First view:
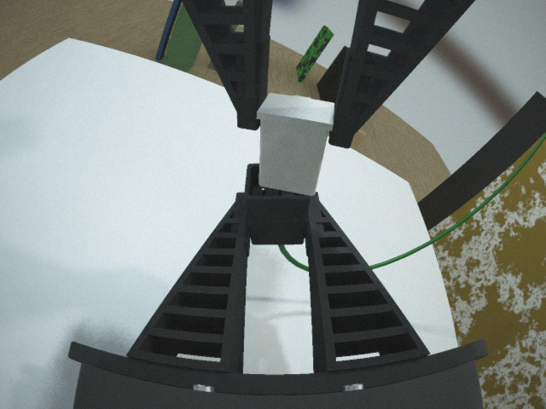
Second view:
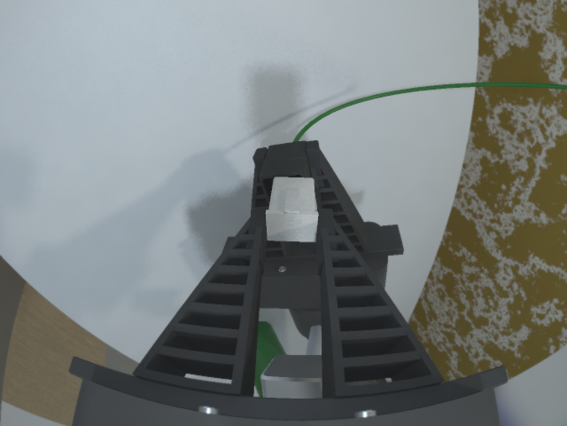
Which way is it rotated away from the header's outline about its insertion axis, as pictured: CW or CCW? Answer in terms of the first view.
CW
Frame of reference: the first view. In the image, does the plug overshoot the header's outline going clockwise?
Yes.
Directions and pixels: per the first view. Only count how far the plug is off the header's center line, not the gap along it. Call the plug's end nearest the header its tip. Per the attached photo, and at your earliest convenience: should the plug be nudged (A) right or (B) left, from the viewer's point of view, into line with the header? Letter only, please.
B
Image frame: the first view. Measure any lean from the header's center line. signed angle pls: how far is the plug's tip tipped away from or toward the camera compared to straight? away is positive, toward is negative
-4°
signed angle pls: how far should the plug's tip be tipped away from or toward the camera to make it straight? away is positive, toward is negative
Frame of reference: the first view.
+4°
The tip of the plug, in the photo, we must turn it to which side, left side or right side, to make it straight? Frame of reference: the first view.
right
